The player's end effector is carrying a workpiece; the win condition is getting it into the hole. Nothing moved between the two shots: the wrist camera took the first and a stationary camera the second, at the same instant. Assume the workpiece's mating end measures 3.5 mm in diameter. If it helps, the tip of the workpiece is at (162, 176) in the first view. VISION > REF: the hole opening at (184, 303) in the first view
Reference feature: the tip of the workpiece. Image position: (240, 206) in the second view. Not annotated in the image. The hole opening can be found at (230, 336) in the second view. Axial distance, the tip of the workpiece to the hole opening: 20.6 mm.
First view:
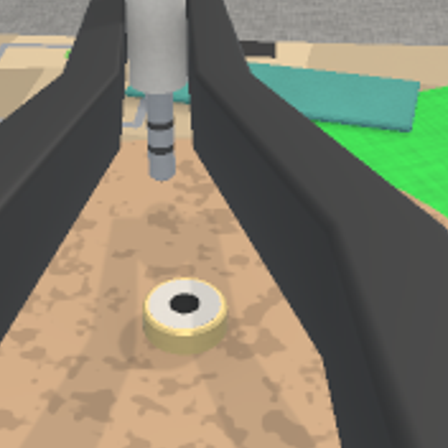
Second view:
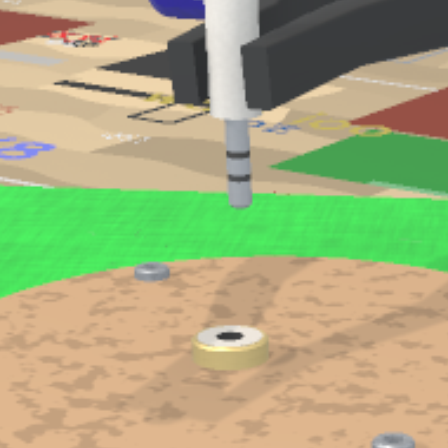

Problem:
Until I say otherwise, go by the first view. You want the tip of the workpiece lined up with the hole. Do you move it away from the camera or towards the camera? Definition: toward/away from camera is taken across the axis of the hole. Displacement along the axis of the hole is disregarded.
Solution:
Away
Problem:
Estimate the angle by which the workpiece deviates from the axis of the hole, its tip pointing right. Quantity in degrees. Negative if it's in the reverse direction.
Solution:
0
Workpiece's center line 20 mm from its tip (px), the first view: (156, 36)
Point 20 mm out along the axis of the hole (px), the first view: (180, 176)
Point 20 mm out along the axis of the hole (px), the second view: (223, 210)
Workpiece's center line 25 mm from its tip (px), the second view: (232, 38)
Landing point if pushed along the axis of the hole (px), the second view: (246, 336)
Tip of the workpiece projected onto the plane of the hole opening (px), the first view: (167, 308)
